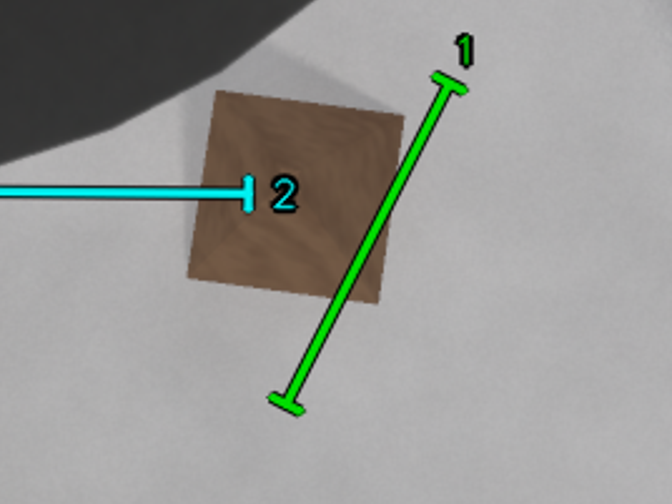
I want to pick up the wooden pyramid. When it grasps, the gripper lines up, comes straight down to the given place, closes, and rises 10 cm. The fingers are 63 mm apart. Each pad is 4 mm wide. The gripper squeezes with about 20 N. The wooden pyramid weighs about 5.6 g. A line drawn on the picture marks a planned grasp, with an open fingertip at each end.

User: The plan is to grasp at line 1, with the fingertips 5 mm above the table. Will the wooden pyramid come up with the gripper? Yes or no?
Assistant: No
